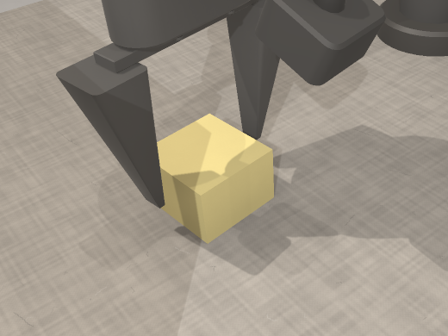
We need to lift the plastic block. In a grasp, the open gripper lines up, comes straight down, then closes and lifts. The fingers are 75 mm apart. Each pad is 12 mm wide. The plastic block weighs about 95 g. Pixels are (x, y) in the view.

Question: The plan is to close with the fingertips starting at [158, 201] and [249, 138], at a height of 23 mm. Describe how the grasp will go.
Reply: It's held firmly, and lifts cleanly.
